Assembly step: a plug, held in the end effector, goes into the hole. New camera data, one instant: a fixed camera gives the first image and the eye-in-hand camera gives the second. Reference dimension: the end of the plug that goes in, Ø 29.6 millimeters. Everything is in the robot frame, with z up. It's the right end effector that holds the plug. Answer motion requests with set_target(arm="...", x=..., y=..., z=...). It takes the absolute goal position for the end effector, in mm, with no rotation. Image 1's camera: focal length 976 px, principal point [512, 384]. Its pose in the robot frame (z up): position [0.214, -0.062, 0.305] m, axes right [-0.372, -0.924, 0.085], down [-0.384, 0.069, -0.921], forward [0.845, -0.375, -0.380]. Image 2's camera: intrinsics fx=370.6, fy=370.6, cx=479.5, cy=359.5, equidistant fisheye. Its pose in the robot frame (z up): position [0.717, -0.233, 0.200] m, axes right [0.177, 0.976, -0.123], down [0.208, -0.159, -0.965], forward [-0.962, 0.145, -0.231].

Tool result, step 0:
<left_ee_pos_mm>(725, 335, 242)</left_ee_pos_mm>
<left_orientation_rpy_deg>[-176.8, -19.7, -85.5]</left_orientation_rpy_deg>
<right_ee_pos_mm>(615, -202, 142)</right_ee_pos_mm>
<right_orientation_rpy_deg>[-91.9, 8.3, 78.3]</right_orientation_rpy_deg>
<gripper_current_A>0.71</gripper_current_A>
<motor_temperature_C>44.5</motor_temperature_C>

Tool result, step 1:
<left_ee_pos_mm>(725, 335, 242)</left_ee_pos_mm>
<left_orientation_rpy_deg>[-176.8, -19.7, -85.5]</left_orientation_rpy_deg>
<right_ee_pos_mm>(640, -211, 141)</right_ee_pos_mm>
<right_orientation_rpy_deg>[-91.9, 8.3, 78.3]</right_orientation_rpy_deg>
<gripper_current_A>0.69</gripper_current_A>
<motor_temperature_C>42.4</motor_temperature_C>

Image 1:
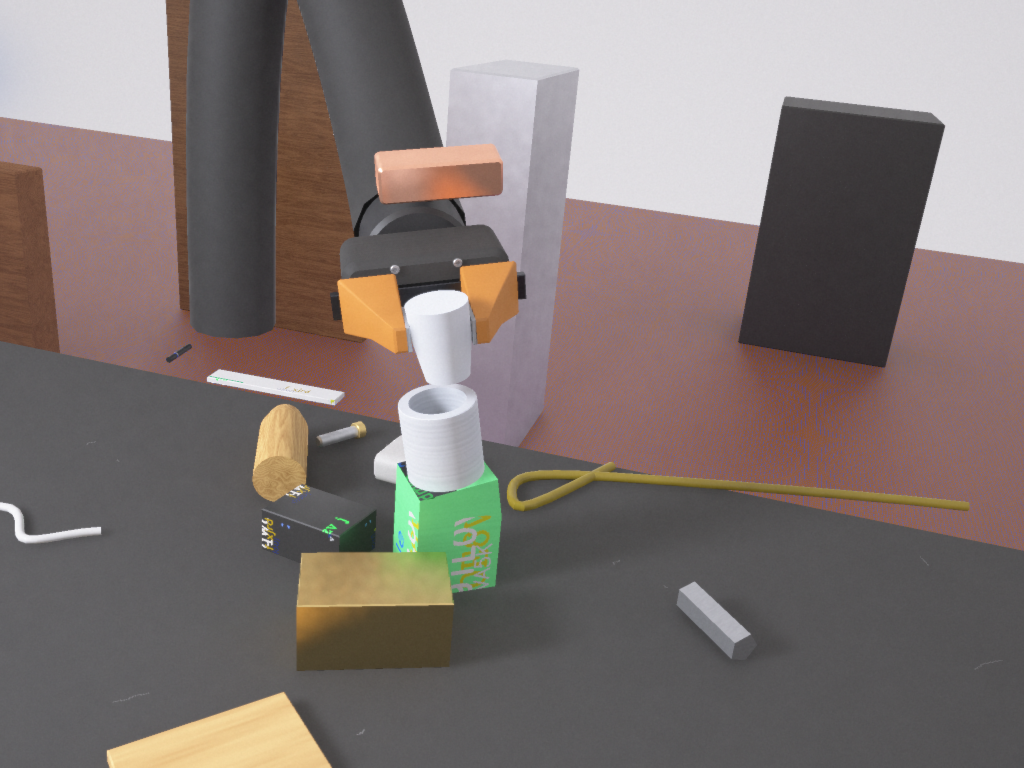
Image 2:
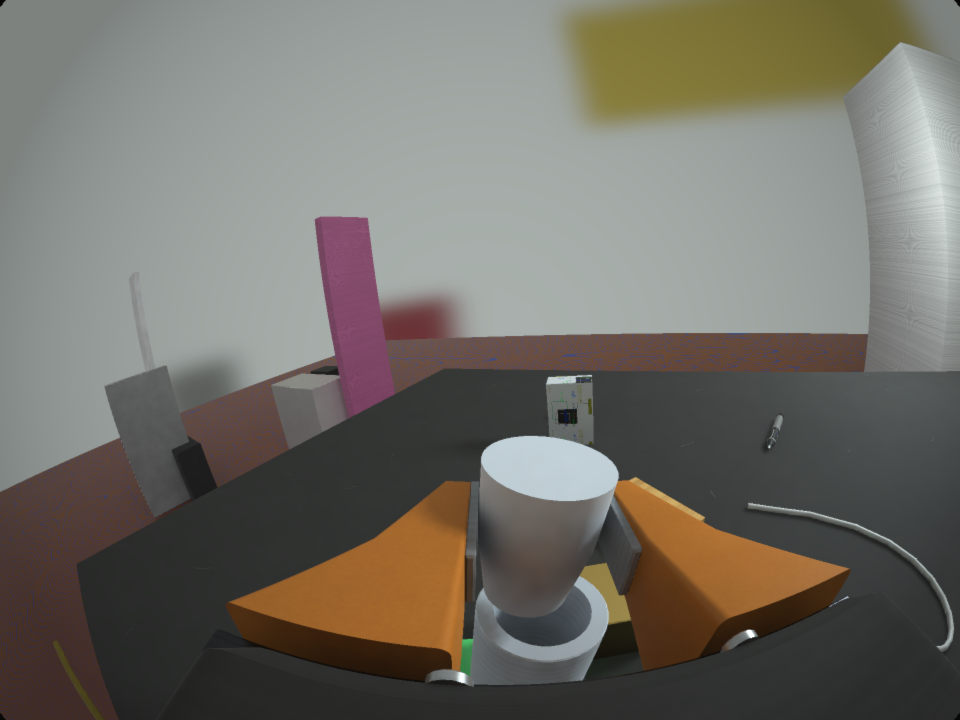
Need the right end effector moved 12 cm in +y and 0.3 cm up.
set_target(arm="right", x=640, y=-91, z=144)

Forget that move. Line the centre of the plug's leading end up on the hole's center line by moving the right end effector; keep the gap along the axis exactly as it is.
set_target(arm="right", x=639, y=-204, z=140)
